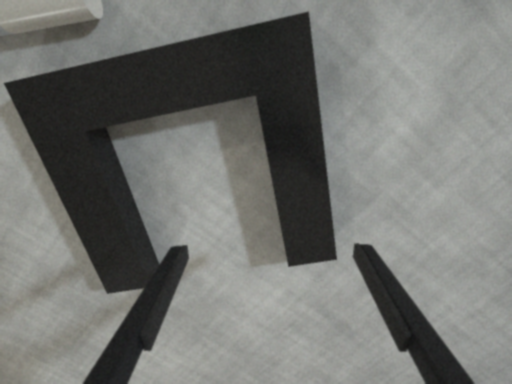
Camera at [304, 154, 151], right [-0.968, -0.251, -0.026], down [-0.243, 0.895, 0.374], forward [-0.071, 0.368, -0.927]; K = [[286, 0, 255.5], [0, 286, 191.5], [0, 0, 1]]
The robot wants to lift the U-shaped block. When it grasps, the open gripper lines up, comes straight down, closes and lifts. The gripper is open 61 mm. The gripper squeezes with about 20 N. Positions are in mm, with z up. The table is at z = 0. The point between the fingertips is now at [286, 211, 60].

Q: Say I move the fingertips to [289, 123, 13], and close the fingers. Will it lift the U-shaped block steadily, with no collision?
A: No

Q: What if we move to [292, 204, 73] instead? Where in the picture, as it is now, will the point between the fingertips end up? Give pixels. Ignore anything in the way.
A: [258, 252]

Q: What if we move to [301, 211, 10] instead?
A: [239, 190]

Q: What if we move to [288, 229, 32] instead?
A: [255, 247]
